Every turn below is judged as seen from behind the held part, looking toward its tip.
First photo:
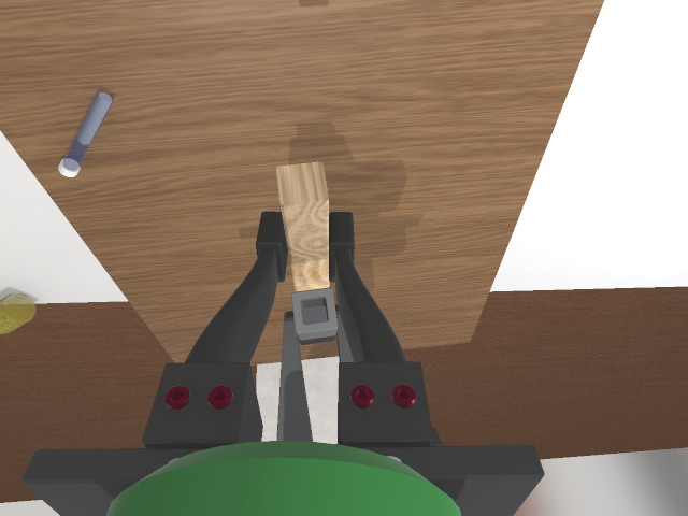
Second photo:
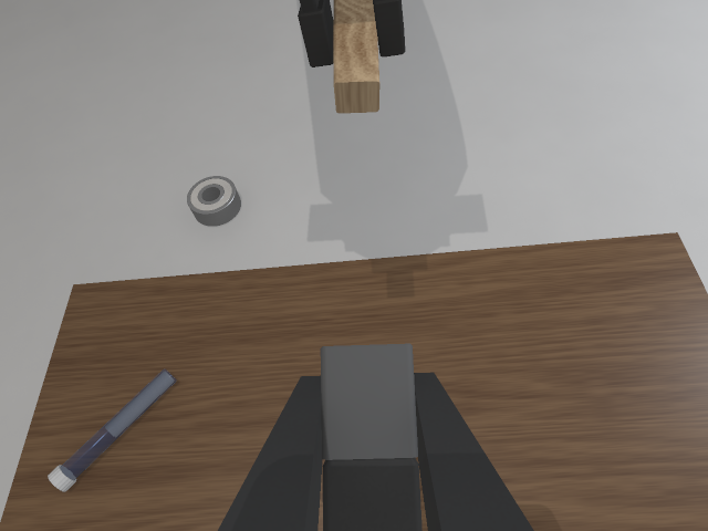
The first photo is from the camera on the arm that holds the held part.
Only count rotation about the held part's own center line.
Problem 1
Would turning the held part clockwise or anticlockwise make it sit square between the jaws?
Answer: clockwise
